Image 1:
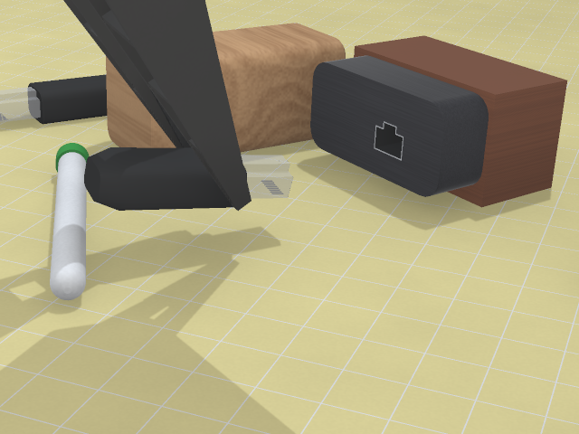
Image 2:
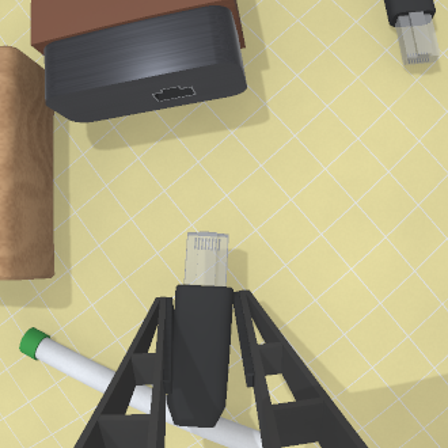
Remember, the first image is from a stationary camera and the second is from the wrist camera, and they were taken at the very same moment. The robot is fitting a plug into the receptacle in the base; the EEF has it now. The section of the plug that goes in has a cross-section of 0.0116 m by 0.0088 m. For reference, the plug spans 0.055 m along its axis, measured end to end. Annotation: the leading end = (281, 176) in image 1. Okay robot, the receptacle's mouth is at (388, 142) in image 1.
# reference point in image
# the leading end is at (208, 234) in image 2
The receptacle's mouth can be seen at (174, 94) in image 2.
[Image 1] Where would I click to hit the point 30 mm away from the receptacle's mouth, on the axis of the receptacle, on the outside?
(310, 159)
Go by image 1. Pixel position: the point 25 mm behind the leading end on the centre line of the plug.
(199, 177)
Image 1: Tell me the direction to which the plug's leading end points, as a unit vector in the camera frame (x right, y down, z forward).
[0.87, -0.03, 0.49]
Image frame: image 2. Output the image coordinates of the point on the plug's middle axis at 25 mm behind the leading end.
(202, 321)
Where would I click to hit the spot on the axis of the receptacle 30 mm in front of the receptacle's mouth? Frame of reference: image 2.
(185, 190)
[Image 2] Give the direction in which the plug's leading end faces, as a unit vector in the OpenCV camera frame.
[0.08, -0.92, 0.38]
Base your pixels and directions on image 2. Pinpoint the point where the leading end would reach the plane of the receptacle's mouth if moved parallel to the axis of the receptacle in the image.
(190, 92)
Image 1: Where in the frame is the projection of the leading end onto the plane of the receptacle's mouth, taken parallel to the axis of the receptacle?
(399, 150)
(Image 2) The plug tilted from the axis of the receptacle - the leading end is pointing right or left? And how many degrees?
10° right
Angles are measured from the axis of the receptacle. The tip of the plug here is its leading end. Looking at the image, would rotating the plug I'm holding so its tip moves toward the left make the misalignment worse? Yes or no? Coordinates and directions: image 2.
No
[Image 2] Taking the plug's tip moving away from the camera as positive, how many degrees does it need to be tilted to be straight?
-6°
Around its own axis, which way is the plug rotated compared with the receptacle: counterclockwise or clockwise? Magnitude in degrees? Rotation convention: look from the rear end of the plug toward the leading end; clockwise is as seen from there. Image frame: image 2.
11° clockwise
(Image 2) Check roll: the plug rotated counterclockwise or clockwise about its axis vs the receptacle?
clockwise
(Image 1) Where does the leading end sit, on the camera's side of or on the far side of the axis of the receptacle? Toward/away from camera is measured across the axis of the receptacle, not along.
camera's side
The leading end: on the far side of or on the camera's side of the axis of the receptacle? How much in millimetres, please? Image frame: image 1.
3.9 mm to the camera's side
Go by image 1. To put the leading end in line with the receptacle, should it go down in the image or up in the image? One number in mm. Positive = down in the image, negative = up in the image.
-2.9
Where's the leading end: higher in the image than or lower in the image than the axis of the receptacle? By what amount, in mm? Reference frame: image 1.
2.9 mm lower
